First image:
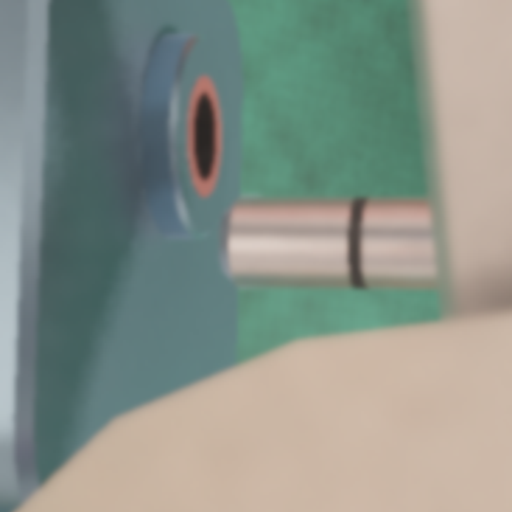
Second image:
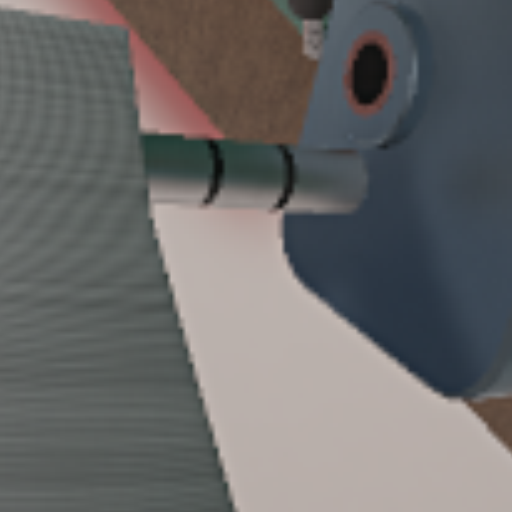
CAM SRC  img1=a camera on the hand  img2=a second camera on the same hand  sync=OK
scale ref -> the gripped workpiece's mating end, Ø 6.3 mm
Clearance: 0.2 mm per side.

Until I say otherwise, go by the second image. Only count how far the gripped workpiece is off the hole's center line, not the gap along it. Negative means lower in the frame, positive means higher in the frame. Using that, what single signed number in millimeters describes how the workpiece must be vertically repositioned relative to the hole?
+11 mm
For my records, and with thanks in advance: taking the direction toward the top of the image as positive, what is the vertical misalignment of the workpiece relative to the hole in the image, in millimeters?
-11 mm
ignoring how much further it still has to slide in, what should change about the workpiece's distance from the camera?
make it farther
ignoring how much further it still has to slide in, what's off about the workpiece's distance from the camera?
it's too close
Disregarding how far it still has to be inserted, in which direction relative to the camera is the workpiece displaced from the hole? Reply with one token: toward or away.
toward
